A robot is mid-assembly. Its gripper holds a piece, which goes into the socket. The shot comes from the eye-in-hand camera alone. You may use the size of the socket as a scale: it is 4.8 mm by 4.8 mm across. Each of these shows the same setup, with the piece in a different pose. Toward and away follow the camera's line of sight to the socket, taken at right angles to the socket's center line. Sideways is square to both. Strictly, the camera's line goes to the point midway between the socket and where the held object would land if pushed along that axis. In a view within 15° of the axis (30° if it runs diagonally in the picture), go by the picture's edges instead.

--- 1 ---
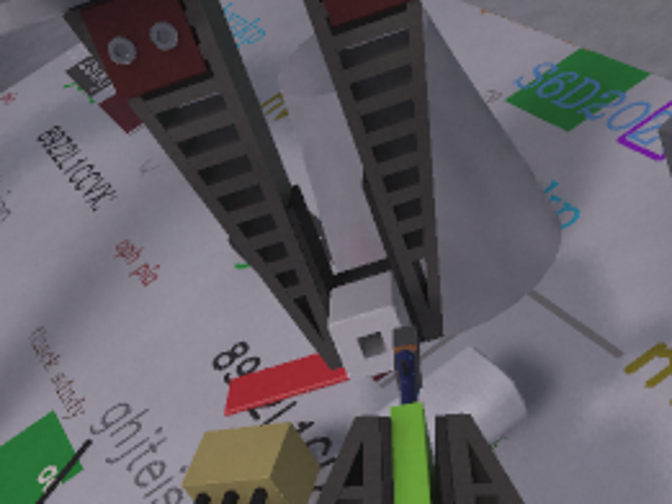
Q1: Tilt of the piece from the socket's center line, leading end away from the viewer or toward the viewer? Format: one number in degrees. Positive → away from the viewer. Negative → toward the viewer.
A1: 0.1

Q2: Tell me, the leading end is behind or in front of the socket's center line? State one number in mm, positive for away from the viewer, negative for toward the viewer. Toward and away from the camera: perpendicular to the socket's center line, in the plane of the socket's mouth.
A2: -7.5

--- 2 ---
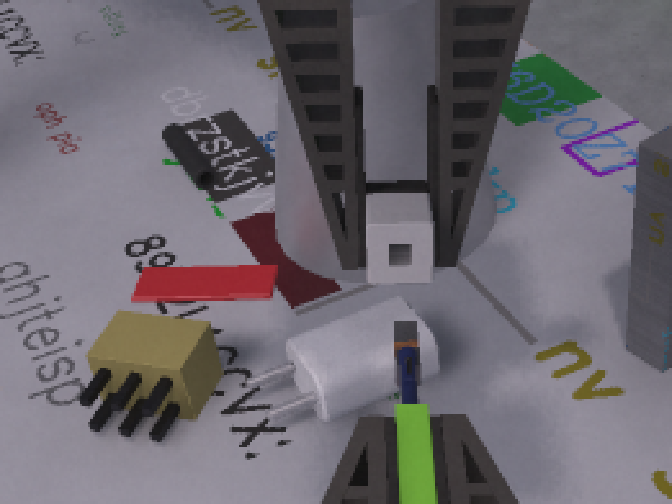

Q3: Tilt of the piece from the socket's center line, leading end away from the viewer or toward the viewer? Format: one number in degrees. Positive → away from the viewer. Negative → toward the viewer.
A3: 0.0

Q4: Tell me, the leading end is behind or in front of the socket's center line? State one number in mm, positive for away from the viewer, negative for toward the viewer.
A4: 0.0

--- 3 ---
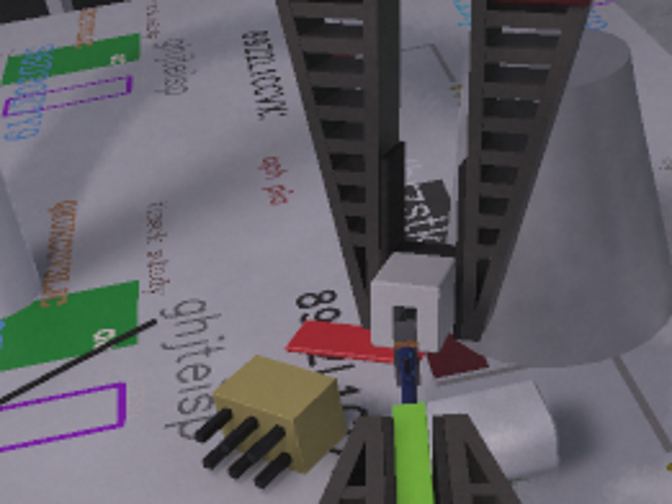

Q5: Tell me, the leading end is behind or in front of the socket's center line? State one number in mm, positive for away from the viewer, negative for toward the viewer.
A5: -3.2

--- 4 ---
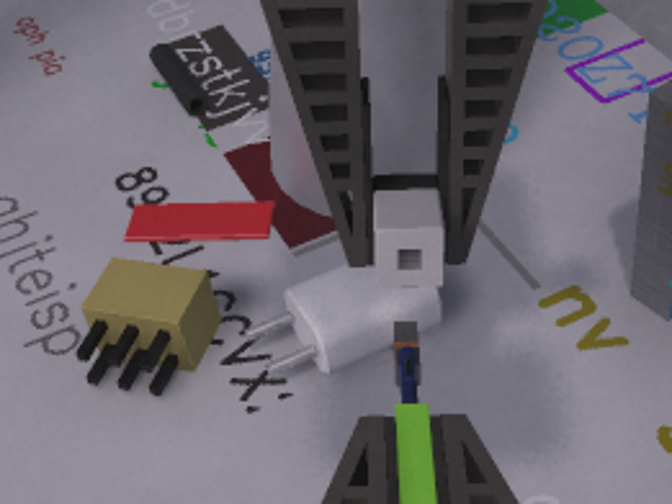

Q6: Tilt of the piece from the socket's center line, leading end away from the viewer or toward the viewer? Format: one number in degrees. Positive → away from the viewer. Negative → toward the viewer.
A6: 6.3

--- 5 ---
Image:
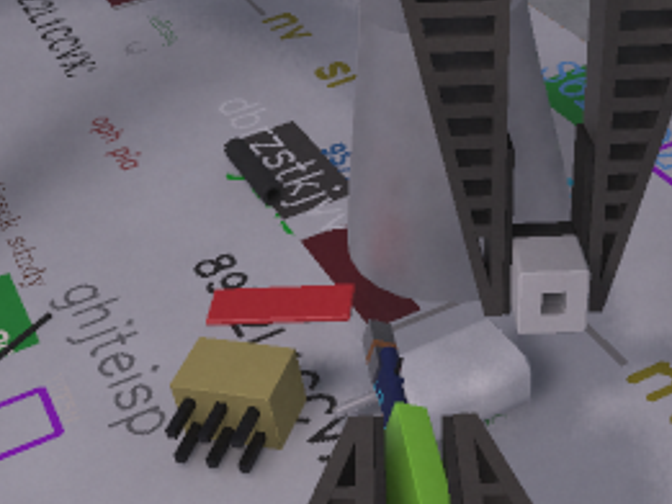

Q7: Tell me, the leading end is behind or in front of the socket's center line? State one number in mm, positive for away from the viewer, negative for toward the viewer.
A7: -9.2

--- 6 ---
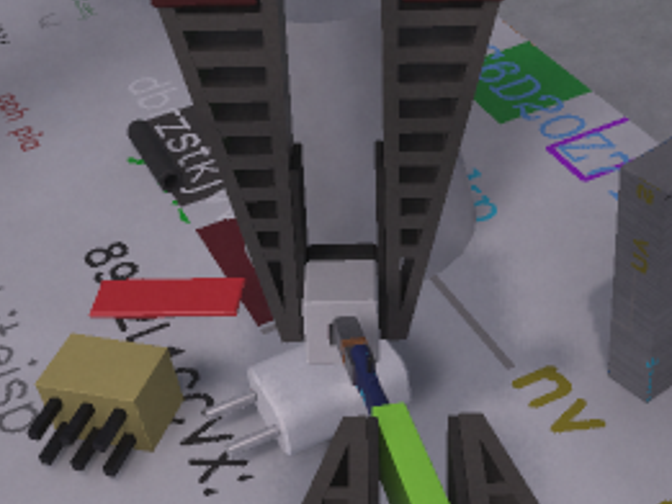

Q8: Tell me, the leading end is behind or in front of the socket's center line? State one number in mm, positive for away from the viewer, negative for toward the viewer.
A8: -3.4

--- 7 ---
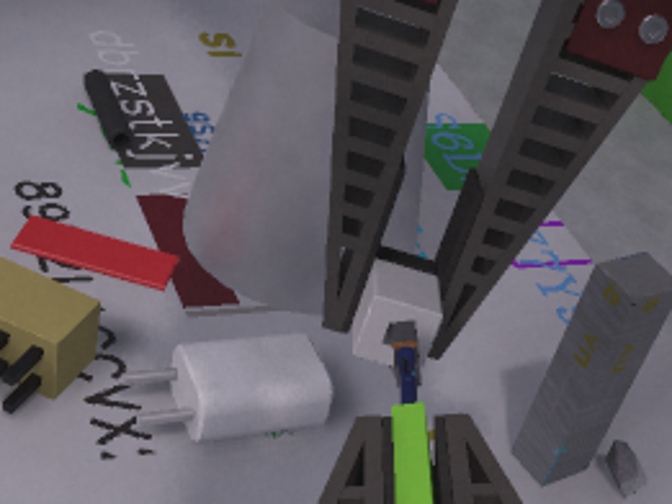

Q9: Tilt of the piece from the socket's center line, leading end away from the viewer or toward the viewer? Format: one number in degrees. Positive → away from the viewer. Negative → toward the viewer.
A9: 0.0

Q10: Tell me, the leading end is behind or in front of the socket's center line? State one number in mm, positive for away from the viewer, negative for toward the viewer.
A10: -3.8

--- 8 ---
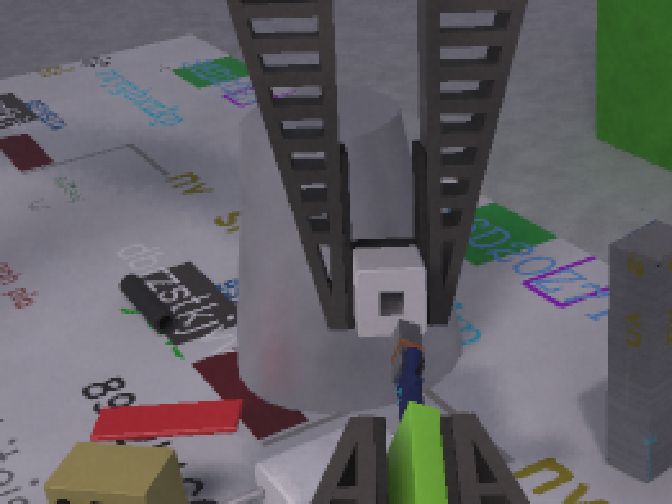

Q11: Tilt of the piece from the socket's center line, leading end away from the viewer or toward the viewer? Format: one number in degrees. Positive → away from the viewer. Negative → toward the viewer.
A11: -9.0

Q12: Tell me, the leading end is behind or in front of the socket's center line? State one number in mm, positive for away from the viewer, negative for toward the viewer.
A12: 0.3
